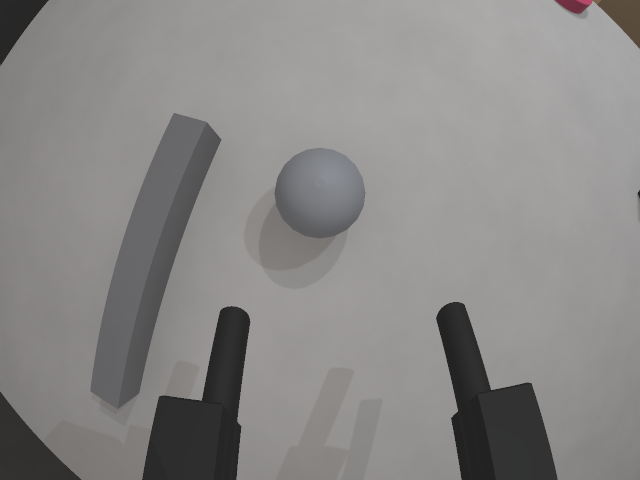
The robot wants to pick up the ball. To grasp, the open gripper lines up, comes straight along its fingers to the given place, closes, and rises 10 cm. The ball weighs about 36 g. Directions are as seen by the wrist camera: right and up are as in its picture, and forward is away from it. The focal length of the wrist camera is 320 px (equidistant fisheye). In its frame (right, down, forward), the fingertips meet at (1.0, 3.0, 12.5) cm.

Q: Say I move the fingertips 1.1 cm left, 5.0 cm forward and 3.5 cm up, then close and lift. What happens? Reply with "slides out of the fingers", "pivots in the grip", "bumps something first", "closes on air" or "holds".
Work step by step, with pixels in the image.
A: Open fingertips: (248, 232) and (387, 231)
Their height above the table: 2.0 cm
Way in: clear.
The fingers overlap it by 1.1 cm from their tips.
They meet a corner or a slope.
That's too steep for friction to hold.
Answer: slides out of the fingers

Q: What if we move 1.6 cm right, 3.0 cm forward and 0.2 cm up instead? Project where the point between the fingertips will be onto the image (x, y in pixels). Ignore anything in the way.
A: (373, 297)

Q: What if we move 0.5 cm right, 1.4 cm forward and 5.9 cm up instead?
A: (354, 175)
